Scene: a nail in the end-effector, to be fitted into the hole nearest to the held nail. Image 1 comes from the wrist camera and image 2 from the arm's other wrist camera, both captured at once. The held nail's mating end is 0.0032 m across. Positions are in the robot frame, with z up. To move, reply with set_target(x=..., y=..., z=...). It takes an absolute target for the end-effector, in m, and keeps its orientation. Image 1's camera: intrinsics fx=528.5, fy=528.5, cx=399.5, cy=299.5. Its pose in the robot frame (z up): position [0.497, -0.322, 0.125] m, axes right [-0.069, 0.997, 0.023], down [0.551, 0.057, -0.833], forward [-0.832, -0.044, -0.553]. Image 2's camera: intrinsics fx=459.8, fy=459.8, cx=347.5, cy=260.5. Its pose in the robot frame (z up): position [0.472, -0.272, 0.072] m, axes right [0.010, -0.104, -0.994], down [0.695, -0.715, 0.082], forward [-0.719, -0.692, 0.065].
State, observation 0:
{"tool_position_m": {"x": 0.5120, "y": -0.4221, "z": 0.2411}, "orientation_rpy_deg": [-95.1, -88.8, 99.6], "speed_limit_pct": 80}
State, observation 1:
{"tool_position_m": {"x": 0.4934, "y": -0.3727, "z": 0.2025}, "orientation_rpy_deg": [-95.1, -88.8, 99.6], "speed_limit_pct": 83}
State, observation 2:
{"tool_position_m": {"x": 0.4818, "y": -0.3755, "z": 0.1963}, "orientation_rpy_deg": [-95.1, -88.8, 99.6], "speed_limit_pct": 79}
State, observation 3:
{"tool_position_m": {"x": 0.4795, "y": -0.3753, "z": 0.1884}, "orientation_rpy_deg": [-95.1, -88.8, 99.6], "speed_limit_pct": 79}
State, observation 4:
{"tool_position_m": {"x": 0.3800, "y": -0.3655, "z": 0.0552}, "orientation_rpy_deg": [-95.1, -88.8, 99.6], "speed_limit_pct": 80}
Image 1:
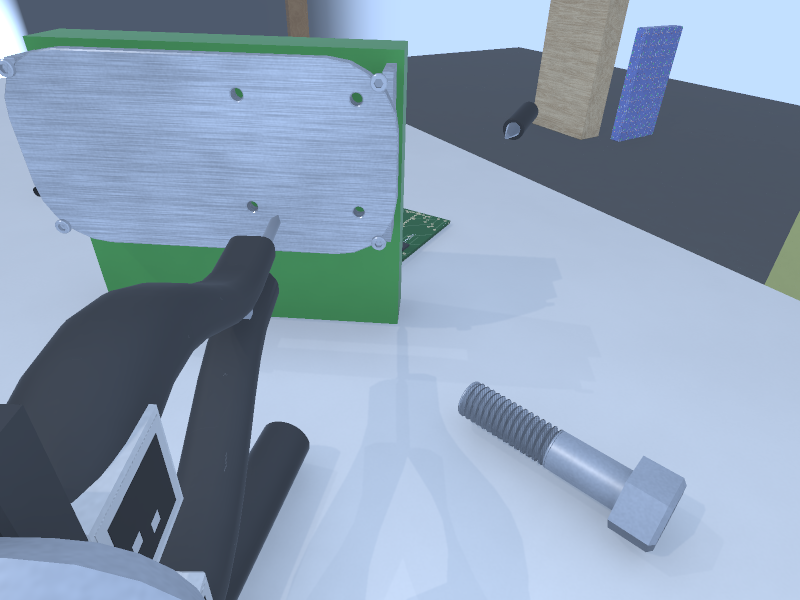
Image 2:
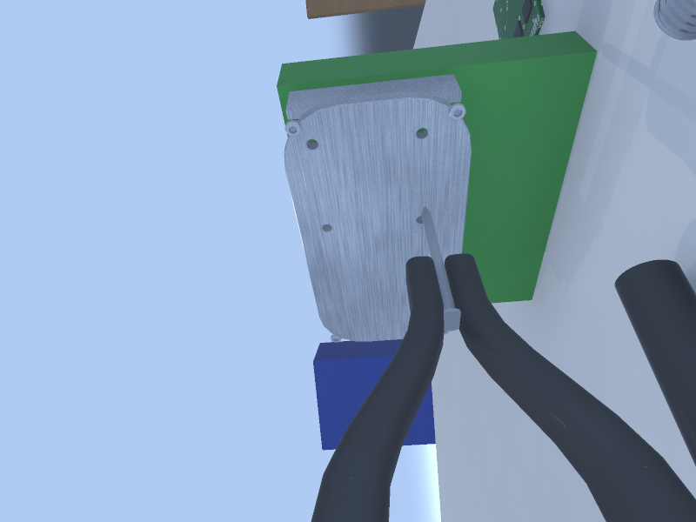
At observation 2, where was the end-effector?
{"x": 0.4818, "y": -0.3755, "z": 0.1963}
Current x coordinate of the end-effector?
0.3800 m
